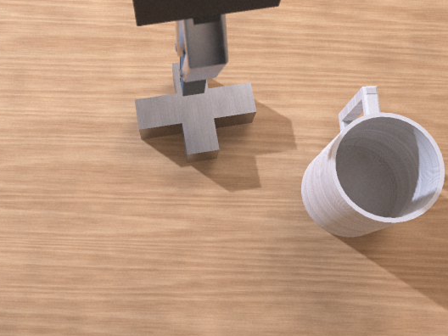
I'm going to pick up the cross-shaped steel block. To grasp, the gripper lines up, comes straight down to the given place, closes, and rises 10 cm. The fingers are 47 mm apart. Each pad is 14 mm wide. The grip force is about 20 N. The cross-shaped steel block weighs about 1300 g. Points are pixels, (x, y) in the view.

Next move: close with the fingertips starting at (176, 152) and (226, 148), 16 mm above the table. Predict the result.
It swings in the fingers, since they grip too far from its center of mass.
